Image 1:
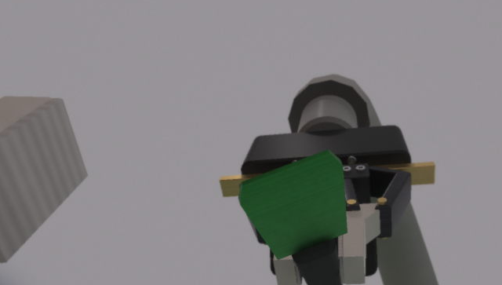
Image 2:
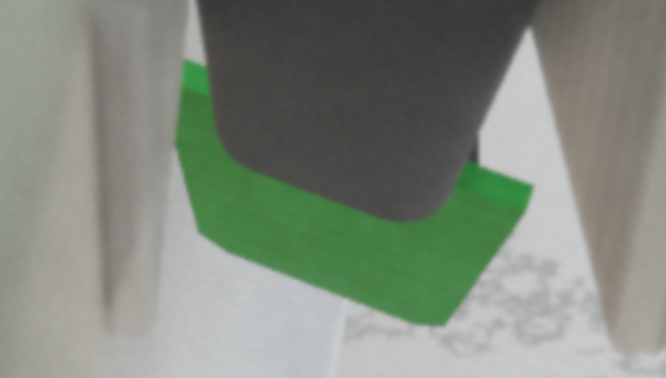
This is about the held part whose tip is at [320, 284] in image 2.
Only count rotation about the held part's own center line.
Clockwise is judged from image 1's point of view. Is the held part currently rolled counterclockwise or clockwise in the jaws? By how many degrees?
counterclockwise, 19°

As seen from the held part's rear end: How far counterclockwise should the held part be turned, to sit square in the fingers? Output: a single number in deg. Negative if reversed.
+19

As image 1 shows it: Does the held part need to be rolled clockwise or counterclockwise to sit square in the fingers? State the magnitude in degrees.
clockwise, 19°
